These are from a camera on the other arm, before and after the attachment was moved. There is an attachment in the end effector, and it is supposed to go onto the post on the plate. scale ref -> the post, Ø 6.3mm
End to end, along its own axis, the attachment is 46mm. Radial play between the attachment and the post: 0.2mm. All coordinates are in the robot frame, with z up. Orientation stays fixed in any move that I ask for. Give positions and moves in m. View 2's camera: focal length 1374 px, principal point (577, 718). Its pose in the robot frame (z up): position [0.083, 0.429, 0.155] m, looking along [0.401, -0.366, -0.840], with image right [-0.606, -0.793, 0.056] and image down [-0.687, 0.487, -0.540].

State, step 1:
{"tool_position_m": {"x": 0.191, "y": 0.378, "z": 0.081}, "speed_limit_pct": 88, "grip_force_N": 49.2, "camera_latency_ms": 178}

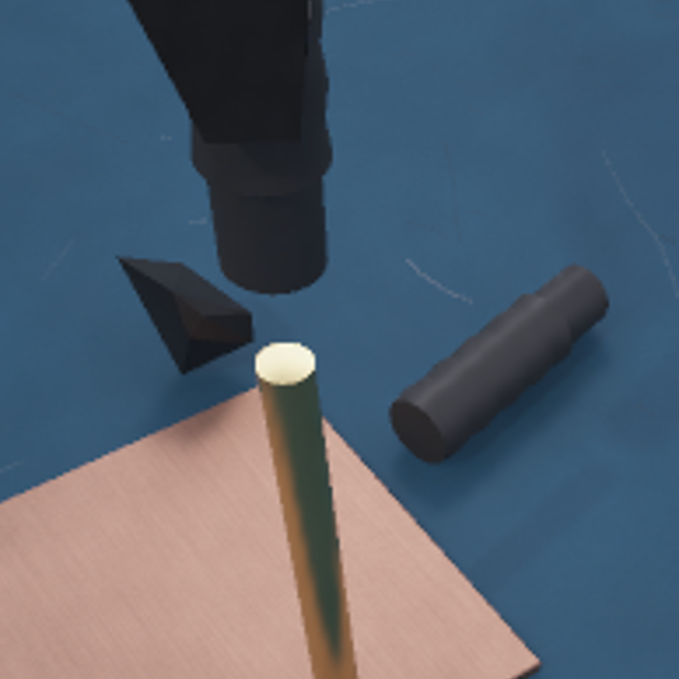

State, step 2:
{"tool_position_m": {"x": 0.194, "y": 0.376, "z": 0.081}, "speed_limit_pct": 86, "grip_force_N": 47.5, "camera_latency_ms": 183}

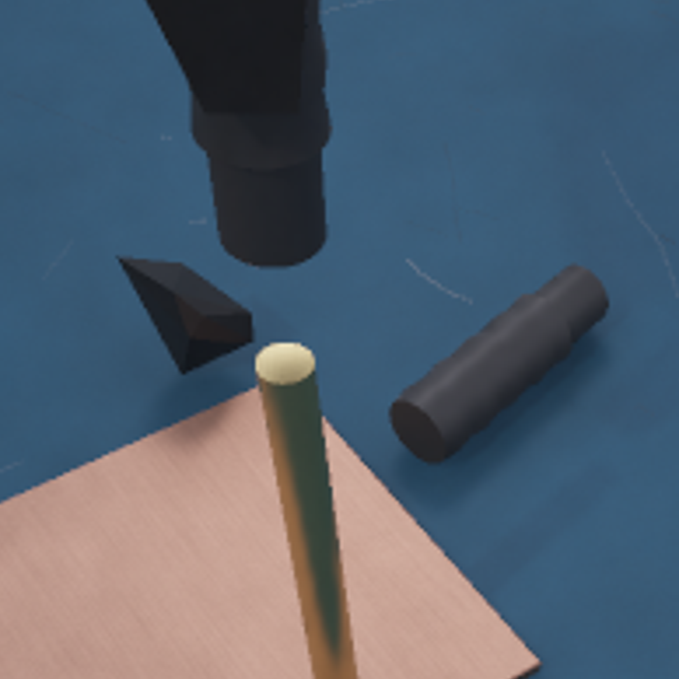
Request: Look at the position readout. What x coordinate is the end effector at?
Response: 0.194
